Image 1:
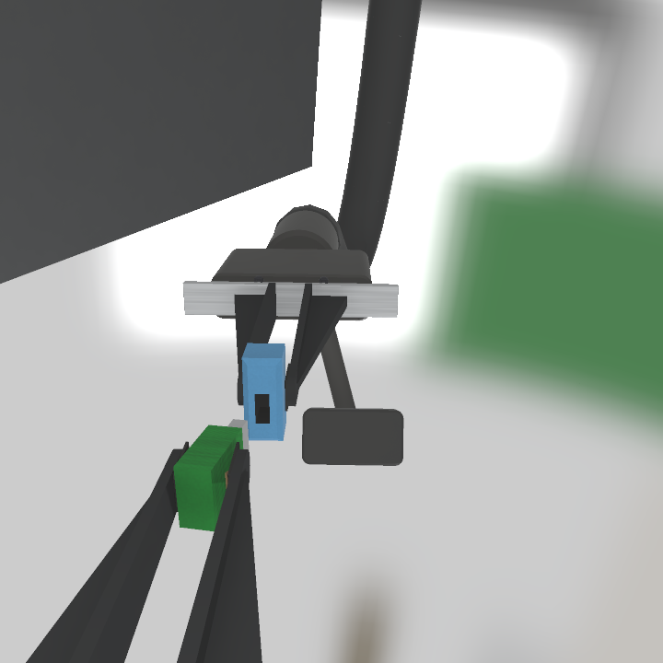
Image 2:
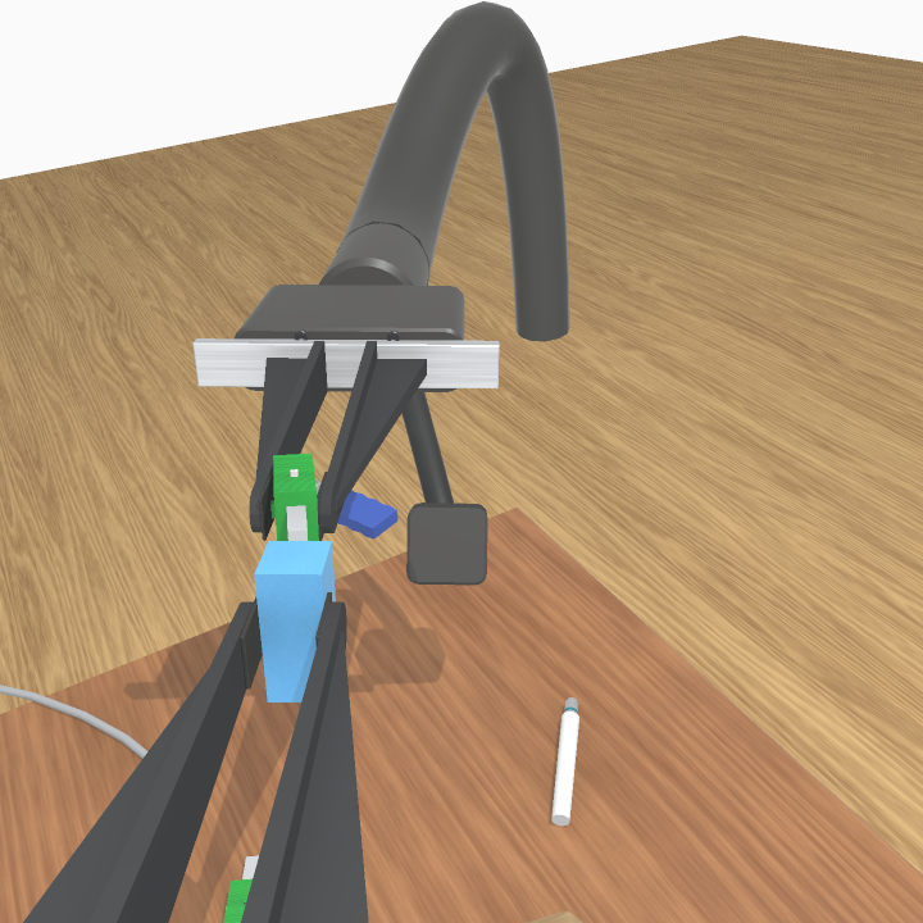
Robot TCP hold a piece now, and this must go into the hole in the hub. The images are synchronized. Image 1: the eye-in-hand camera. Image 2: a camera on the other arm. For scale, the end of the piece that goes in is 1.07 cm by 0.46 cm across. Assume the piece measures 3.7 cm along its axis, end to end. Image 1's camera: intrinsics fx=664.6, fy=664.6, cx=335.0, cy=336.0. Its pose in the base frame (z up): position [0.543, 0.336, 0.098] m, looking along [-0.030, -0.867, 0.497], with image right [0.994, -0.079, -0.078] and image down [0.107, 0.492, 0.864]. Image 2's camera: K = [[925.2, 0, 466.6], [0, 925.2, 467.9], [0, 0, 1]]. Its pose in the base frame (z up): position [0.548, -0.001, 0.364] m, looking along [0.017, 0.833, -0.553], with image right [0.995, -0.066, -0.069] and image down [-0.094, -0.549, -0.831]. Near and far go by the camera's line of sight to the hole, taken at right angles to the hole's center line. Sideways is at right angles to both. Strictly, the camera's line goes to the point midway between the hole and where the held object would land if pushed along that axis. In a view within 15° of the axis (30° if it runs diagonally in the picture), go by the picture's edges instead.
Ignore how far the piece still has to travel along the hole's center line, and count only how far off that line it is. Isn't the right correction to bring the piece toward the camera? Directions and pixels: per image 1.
Yes
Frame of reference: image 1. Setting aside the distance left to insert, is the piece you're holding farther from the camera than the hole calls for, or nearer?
Farther
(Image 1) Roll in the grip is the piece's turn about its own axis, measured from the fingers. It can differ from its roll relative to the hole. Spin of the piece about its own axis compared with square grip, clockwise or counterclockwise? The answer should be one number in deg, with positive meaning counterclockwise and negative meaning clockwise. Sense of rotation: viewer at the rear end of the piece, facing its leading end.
1
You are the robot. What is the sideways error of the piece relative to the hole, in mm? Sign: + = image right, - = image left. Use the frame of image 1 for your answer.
-4.3 mm
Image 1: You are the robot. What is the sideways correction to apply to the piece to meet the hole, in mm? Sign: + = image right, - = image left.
+4.3 mm
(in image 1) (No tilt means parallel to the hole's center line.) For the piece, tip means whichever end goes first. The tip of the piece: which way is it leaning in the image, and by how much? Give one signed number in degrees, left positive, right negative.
-11°
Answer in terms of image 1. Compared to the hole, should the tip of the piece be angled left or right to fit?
Left.
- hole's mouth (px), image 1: x=262, y=408
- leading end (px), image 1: x=241, y=434
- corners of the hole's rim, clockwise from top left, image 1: x=254, y=393, x=269, y=394, x=269, y=423, x=255, y=423
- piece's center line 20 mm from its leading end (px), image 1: x=218, y=466
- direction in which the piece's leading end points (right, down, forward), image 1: [0.20, -0.33, 0.92]
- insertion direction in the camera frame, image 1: [0.01, -0.34, 0.94]
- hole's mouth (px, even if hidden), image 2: x=305, y=590
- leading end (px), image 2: x=298, y=549
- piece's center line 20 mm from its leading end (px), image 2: x=296, y=513
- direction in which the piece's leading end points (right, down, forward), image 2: [0.19, 0.39, -0.90]
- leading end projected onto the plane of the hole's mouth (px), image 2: x=284, y=588
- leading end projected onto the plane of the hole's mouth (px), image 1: x=248, y=409
